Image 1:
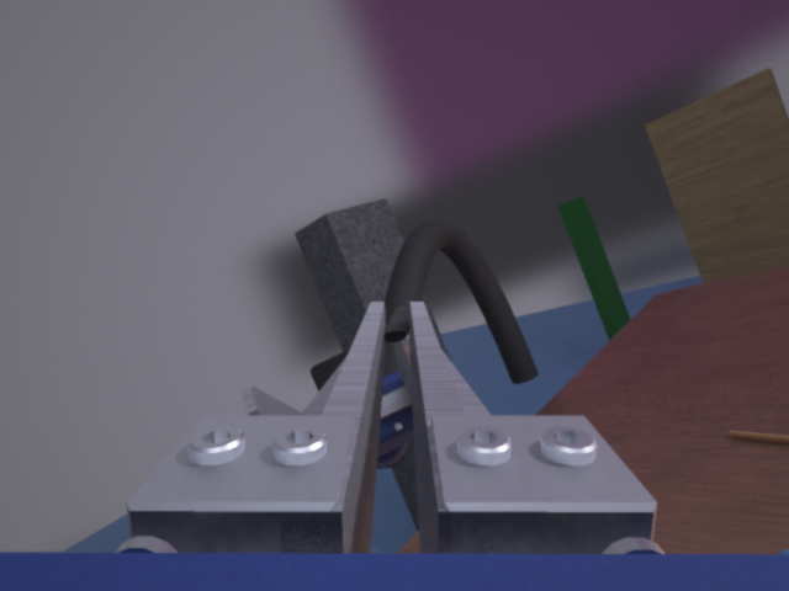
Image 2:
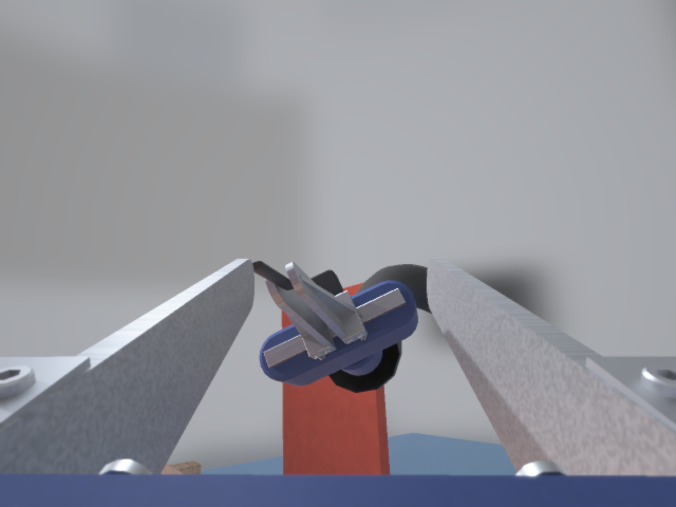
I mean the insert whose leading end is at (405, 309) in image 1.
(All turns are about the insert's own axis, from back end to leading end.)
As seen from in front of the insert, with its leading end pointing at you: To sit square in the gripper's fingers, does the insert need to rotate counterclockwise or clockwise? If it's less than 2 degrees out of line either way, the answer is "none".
counterclockwise

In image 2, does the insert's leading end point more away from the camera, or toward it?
toward

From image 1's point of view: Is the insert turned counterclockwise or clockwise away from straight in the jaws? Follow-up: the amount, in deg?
counterclockwise, 10 degrees

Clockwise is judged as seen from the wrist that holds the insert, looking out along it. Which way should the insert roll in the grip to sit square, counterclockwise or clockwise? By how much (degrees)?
clockwise, 10 degrees
